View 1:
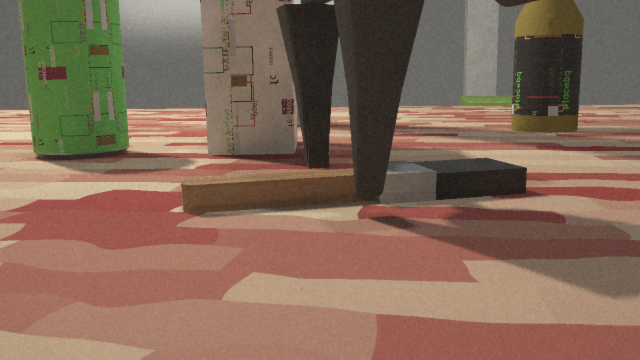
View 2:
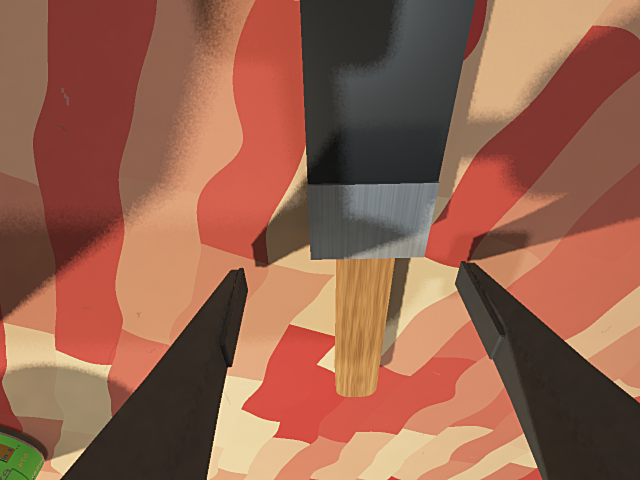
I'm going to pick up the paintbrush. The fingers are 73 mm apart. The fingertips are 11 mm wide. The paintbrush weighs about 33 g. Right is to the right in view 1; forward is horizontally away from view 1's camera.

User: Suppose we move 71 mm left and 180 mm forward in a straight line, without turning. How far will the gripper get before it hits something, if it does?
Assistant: About 24 mm
